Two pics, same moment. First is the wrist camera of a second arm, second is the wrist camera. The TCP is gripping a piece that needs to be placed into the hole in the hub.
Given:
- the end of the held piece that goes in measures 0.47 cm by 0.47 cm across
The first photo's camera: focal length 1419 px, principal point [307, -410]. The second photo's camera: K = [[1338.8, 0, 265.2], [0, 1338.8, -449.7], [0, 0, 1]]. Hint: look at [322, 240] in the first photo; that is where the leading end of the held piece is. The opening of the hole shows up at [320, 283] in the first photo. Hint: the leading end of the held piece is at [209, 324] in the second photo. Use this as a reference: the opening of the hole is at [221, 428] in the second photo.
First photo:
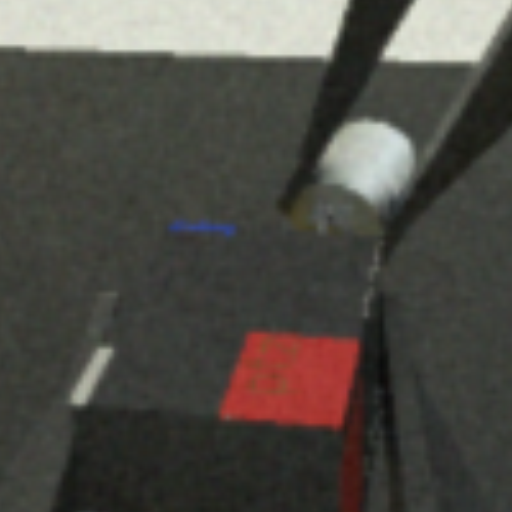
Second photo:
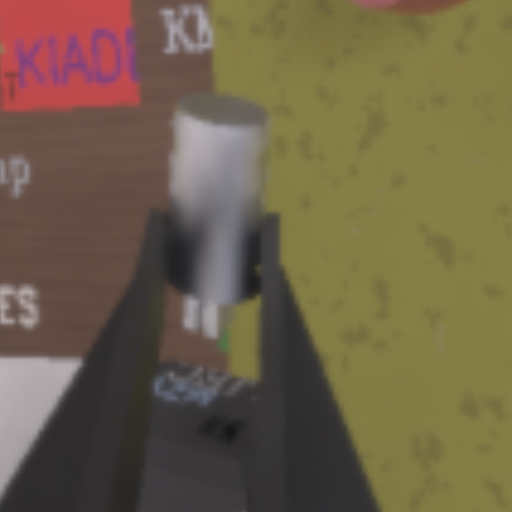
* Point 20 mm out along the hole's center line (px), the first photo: [340, 215]
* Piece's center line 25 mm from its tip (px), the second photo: [221, 130]
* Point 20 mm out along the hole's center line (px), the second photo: [216, 261]
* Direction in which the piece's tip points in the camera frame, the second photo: [-0.06, 1.00, 0.00]
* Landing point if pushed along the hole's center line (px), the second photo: [212, 425]
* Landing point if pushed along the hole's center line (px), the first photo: [309, 283]

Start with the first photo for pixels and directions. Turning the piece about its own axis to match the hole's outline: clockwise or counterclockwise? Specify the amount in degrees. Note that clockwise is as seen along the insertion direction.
Unclear from this view: probably between 17 degrees clockwise and 17 degrees counterclockwise. I'd look again from closer, or from another side.

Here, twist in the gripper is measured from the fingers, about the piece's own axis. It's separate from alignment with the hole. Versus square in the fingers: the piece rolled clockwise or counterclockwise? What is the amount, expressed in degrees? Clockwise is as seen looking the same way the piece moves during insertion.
Can't tell exactly from this view: probably between 53 degrees clockwise and 20 degrees clockwise. A closer look or another angle would help.

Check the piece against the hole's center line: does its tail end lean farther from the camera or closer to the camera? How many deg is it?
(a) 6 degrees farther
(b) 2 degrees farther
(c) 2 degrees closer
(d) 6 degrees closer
d

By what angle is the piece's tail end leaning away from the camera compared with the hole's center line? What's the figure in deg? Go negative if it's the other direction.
-6

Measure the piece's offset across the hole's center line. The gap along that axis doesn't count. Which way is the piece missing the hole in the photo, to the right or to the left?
It's missing it to the left.

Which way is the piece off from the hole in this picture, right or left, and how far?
Left, 1.4 mm

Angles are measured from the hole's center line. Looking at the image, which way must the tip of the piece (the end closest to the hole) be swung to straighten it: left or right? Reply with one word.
right

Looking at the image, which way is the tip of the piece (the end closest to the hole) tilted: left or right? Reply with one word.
left

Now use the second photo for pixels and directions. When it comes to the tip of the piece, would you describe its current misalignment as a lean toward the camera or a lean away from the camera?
Away

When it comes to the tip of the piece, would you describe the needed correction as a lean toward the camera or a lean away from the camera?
Toward
